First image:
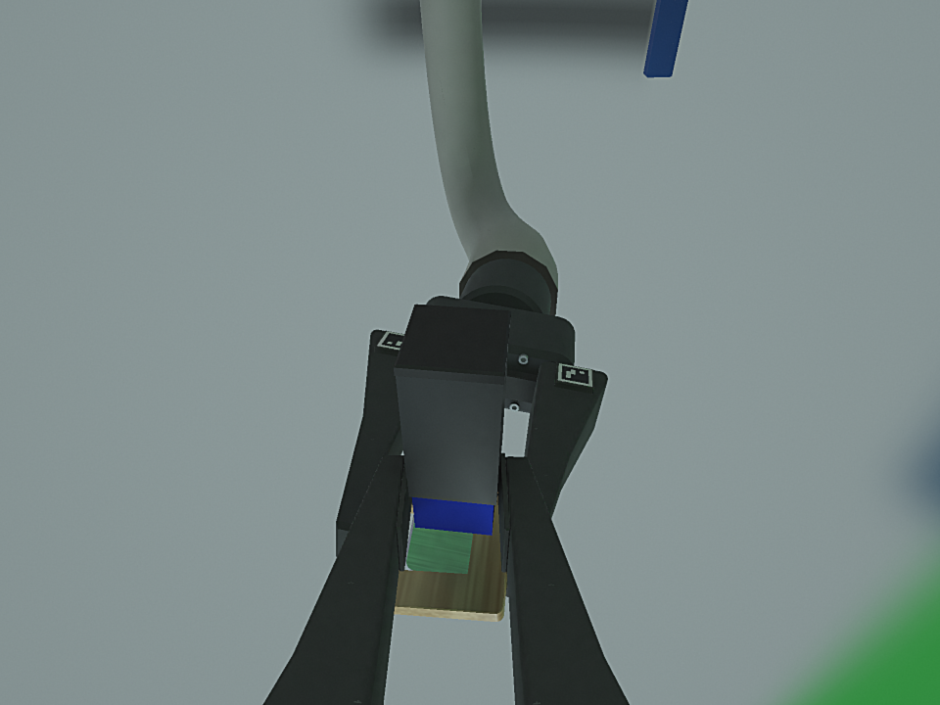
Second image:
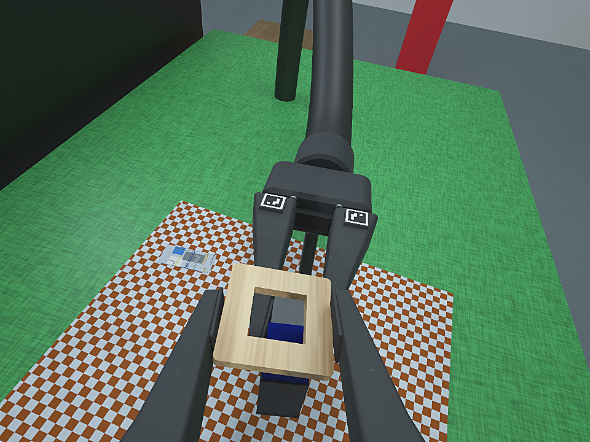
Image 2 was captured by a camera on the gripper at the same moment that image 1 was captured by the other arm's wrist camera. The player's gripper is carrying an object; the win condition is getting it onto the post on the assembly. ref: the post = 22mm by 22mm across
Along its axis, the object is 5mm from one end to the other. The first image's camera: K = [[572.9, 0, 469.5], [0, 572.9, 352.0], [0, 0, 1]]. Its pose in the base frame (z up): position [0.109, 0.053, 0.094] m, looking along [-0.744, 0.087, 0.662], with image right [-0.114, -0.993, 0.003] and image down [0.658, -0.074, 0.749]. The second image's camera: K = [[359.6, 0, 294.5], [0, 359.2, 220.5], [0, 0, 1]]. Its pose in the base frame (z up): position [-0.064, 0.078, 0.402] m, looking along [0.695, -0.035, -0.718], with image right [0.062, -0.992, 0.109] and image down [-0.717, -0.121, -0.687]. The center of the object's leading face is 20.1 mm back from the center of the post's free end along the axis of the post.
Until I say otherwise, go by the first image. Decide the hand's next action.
Swing the object's back end 5.8 degrees left, pivoting on its leading end. Shift the object 7.4 mm right. Then push it straight on.
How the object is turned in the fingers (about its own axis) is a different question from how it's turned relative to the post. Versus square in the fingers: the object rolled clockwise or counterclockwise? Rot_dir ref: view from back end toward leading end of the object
Clockwise
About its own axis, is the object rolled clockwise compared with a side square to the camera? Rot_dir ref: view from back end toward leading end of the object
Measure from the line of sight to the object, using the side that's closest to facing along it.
No
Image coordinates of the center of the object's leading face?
[435, 537]
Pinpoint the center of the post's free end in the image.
[458, 499]
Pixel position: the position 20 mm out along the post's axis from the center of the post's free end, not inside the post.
[458, 537]
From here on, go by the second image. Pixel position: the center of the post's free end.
[289, 345]
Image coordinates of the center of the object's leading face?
[276, 320]
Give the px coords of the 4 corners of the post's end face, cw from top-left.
[268, 322], [312, 326], [311, 371], [263, 365]
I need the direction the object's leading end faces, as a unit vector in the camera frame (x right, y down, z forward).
[-0.21, 0.70, 0.68]
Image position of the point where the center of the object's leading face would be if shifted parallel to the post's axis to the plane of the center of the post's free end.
[273, 342]
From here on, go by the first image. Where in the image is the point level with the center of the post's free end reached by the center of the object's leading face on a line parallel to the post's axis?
[433, 499]
